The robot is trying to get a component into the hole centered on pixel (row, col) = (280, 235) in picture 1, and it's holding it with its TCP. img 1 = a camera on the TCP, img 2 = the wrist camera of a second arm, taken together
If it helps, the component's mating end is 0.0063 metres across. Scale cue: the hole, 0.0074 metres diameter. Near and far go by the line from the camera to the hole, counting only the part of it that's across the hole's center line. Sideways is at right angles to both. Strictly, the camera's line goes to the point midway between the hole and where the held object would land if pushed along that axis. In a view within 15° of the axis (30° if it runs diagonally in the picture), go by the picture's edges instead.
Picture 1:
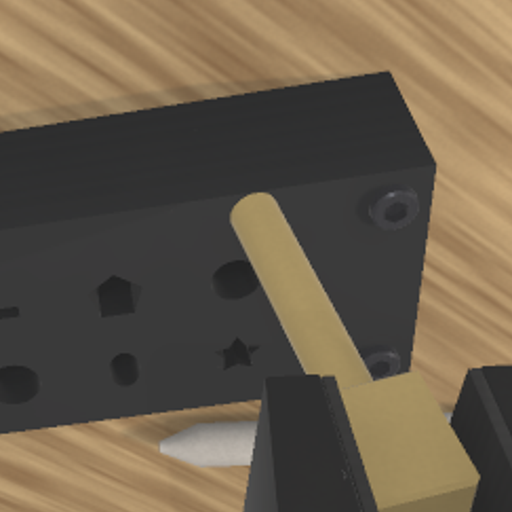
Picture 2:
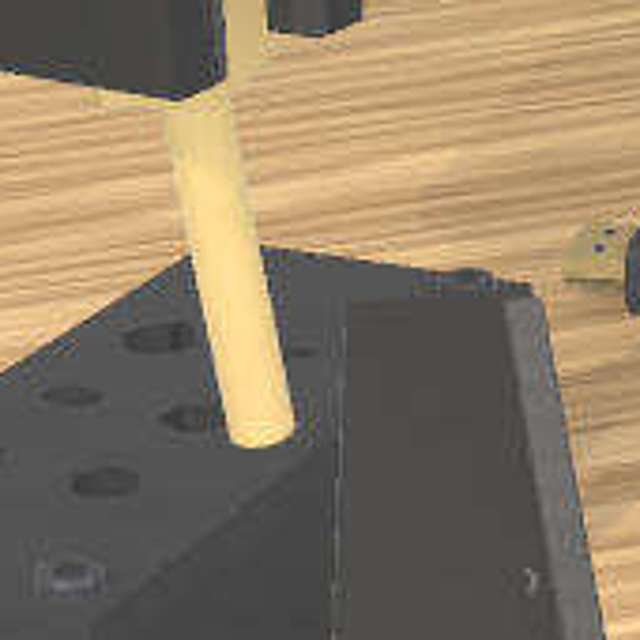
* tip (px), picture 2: (262, 430)
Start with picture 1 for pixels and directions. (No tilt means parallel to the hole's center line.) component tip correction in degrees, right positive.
8
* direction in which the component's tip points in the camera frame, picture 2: [0.21, 0.86, 0.46]
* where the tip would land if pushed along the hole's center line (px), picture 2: (266, 518)
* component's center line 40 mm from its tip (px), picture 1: (373, 442)
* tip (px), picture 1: (253, 212)
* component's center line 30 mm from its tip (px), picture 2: (202, 144)
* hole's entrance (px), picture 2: (106, 482)
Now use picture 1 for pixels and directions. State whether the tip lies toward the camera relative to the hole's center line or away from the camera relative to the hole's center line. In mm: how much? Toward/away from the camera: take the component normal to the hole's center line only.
toward, 18.3 mm
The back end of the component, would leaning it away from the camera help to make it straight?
No
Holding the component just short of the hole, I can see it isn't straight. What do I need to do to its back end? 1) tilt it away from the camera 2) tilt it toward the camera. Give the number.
2
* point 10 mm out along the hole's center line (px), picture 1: (247, 325)
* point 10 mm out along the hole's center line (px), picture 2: (99, 389)
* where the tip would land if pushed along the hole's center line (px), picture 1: (241, 172)
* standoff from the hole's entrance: 9.2 mm
